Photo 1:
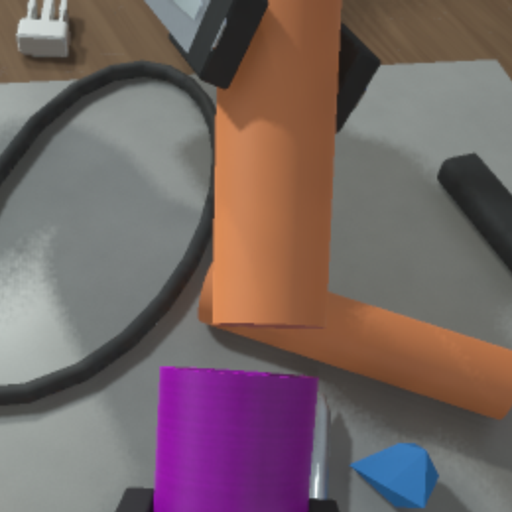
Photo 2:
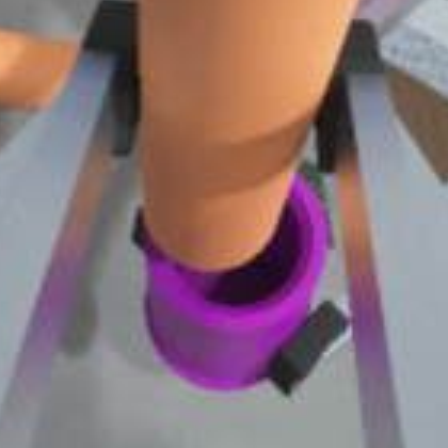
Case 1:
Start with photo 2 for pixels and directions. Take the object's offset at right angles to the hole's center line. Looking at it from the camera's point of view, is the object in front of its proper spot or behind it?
behind

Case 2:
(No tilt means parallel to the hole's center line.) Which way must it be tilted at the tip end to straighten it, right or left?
right

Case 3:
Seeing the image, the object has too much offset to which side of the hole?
The left
